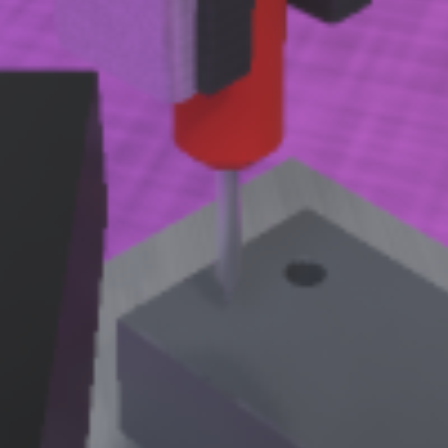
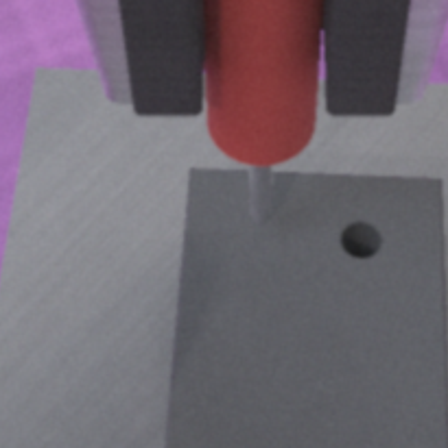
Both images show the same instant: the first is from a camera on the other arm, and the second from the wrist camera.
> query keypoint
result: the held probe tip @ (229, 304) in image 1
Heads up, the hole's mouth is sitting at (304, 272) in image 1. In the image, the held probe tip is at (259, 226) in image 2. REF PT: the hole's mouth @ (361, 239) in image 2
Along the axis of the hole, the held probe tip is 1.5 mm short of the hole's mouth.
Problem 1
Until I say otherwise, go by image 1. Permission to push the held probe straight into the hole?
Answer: Not yet. Tilt the held probe's back end 2.1 deg to the right and 2.6 deg nearer to the camera, pivoting on its tip. Shift the held probe 7.1 mm to the right and 7.5 mm further from the camera. Then guide it straight in.
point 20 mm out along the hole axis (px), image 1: (316, 102)
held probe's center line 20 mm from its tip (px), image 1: (228, 124)
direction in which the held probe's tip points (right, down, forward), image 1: [0.01, 0.82, 0.57]
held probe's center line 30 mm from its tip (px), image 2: (262, 46)
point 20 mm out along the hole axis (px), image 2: (373, 139)
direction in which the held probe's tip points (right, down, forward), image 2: [-0.01, 0.64, 0.77]
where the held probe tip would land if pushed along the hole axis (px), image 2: (259, 233)
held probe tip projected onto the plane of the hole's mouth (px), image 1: (229, 317)
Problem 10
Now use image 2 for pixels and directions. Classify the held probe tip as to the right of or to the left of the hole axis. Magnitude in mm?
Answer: left, 10.3 mm
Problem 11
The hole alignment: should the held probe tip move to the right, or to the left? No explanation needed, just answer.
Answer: right
